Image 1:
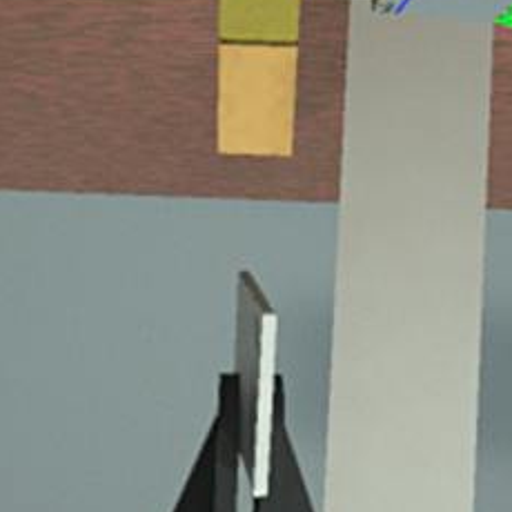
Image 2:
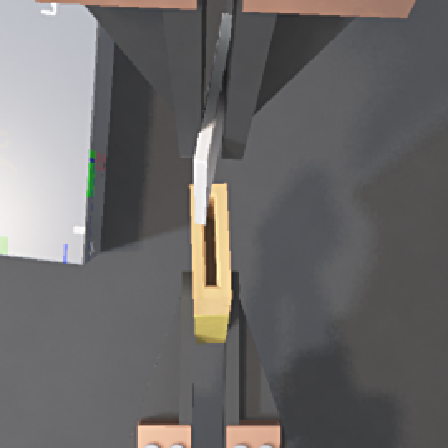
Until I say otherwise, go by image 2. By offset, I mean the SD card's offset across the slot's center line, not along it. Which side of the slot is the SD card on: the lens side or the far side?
the far side
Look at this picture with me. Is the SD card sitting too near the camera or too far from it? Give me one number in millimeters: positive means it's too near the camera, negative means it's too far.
-2.4 mm
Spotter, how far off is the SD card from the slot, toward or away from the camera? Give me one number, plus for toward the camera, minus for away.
-2.4 mm
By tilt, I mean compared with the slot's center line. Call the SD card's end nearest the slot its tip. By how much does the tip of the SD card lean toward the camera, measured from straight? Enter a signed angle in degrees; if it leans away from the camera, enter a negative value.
-10°
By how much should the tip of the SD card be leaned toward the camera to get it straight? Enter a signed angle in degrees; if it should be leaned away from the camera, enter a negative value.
10°
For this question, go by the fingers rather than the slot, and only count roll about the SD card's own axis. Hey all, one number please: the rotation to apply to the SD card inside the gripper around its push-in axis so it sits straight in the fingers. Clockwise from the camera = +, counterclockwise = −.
-8°
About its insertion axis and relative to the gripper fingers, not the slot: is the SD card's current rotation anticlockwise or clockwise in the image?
clockwise
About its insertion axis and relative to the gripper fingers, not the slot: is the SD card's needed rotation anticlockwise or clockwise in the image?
anticlockwise
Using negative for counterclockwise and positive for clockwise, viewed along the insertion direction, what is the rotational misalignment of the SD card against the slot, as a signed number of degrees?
+13°
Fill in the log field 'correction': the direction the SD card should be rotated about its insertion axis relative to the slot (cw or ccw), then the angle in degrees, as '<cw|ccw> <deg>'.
ccw 13
